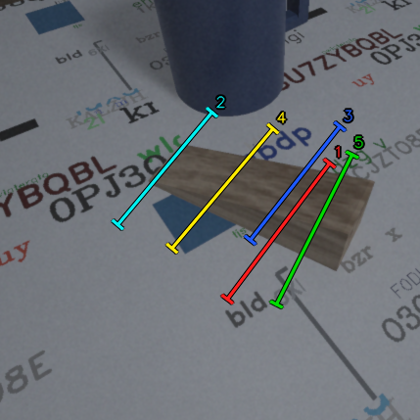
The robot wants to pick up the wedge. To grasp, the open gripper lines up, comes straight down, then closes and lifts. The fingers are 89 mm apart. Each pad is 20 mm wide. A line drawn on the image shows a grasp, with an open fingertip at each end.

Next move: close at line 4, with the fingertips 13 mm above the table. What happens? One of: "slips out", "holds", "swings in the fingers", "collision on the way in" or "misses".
holds
